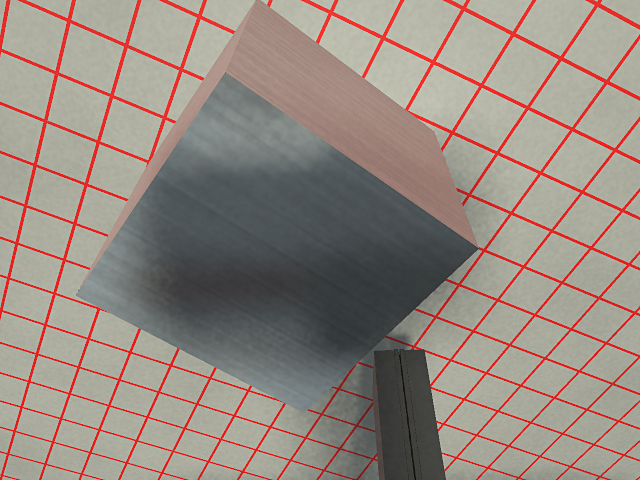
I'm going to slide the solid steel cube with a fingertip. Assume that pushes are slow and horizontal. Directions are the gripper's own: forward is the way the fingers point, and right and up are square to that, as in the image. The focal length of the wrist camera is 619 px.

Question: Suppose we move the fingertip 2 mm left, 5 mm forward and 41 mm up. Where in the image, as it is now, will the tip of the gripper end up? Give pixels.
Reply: (394, 143)

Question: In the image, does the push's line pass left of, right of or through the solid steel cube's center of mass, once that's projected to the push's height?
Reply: Right of it

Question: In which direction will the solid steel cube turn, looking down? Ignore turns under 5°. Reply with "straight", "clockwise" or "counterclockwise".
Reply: counterclockwise
